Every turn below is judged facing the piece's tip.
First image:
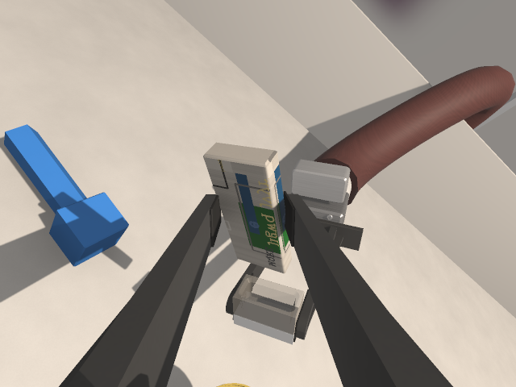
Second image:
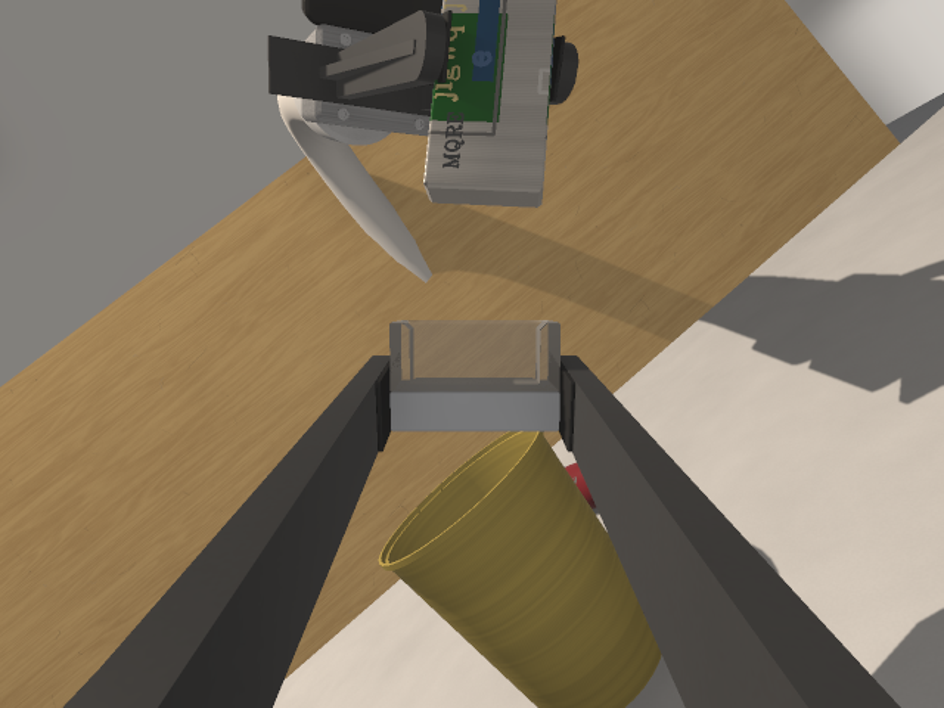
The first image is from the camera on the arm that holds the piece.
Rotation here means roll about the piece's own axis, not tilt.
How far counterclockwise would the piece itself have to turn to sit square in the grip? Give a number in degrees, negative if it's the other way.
-27
